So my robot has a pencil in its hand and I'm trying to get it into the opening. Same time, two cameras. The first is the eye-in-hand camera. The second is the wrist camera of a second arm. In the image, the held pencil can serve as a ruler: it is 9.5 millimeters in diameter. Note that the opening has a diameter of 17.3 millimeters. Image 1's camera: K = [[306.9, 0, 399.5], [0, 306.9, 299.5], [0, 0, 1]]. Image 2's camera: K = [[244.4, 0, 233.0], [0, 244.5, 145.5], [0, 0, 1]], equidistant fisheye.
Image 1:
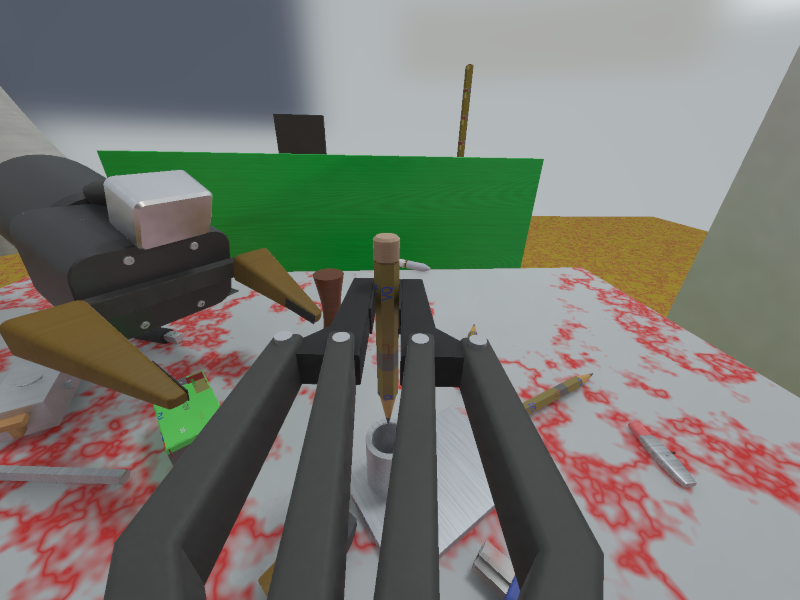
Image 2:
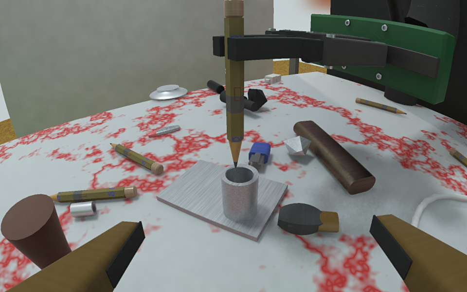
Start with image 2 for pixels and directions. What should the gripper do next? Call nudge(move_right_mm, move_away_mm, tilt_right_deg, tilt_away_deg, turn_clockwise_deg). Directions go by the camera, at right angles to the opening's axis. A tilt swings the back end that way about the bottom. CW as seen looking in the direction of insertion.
nudge(2.5, 2.2, -1, 0, 0)
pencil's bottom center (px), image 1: (388, 422)
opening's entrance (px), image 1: (389, 437)
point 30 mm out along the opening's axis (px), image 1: (390, 391)
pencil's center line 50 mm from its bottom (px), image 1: (387, 339)
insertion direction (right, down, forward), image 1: [-0.02, 0.89, 0.46]
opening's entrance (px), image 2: (239, 174)
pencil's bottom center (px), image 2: (235, 167)
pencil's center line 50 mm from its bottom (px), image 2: (234, 86)
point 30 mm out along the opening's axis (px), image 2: (239, 130)
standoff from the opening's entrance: 6.4 mm
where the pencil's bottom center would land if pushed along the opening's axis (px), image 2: (235, 176)
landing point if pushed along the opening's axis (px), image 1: (388, 431)
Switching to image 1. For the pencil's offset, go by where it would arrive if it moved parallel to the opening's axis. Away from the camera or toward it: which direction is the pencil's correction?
Toward the camera.
